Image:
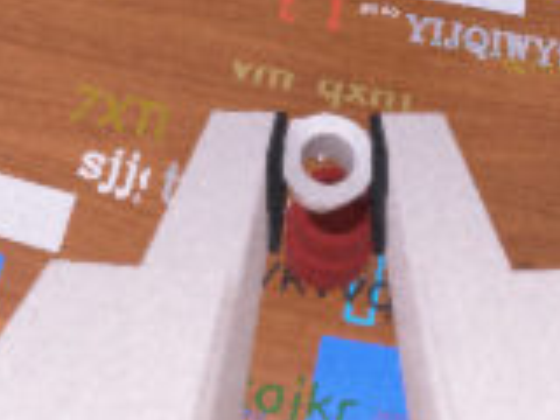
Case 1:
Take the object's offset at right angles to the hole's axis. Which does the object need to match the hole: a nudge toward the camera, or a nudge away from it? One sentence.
It needs a nudge away from the camera.
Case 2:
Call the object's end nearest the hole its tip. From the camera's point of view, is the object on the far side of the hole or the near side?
The near side
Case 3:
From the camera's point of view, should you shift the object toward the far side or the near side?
The far side
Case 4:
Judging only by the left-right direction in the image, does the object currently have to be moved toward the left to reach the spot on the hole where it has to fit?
No
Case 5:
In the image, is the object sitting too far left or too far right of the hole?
Left
